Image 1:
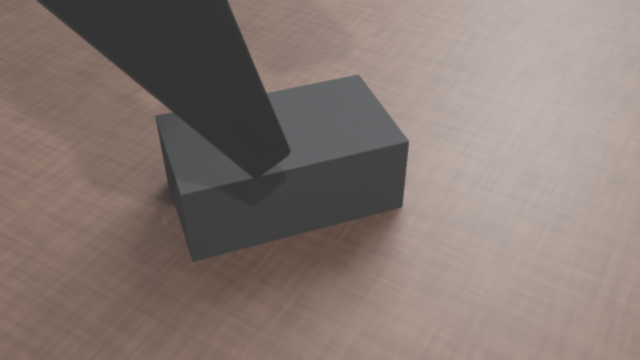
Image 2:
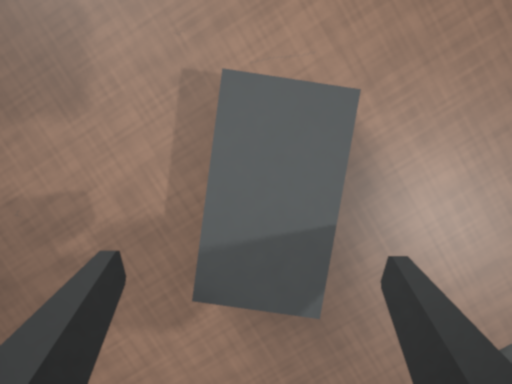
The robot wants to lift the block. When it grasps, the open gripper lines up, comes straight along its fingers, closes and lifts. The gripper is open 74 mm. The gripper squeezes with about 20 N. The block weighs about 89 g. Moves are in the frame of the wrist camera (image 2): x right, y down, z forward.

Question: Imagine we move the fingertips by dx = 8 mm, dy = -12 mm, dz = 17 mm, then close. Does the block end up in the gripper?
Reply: Yes
